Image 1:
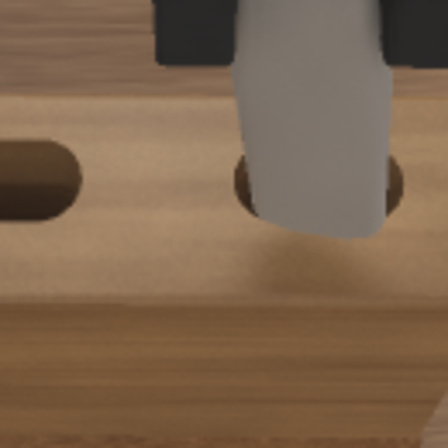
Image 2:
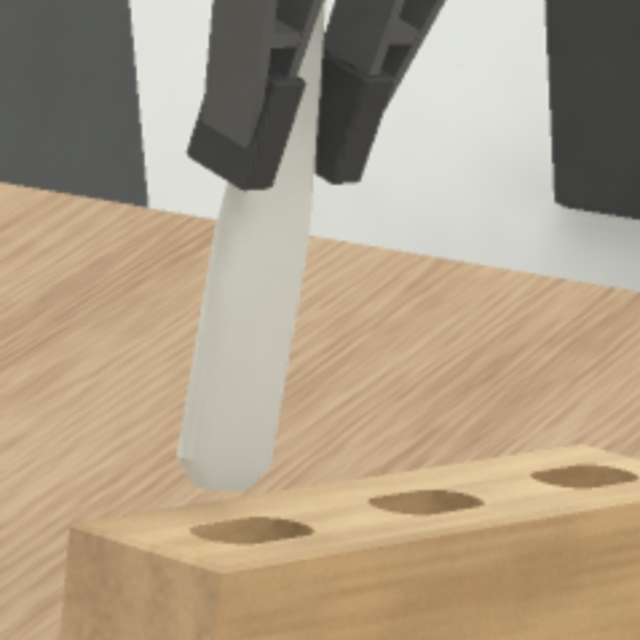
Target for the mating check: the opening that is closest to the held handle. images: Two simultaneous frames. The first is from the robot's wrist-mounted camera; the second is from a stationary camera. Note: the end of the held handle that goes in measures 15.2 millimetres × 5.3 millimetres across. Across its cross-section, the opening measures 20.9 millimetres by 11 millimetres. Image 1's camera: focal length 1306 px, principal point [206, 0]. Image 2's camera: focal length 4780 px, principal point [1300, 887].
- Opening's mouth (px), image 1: [318, 181]
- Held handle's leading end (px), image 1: [319, 221]
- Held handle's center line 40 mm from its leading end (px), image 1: [309, 54]
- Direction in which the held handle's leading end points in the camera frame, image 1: [0.09, 0.52, 0.85]
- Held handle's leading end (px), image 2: [219, 488]
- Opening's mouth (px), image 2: [252, 530]
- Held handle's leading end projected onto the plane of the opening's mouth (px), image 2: [216, 518]
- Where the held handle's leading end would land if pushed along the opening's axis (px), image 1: [315, 236]
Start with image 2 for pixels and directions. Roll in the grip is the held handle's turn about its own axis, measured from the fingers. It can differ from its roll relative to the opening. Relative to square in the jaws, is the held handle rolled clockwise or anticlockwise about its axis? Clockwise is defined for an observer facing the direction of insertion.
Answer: Clockwise
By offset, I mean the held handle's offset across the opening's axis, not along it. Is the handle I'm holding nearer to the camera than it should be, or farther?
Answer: It's farther than it should be.
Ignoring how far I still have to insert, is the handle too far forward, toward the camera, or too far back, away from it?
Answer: It's too far back.
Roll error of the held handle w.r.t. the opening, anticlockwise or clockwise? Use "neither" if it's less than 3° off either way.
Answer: Clockwise
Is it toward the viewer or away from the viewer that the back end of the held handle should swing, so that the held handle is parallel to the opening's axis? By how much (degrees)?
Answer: Toward, 5°
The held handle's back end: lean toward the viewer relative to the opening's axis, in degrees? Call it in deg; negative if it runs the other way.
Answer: -5
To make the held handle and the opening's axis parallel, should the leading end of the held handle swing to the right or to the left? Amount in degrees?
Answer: Right, 4°
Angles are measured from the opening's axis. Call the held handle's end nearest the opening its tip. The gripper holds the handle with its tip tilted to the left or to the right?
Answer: The tip is tilted to the left.
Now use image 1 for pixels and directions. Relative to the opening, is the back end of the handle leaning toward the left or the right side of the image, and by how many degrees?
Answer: Toward the left side, 6 degrees
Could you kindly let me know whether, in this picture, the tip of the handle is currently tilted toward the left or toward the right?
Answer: The tip is tilted toward the right.
